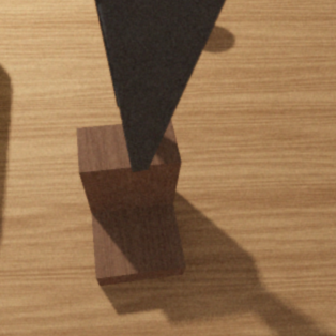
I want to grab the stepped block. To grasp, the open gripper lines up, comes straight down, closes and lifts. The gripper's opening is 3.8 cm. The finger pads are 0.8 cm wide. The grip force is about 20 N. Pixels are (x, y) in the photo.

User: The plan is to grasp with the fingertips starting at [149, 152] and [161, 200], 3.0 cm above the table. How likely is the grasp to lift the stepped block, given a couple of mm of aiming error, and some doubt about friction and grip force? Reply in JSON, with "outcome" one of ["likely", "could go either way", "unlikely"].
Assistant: {"outcome": "likely"}
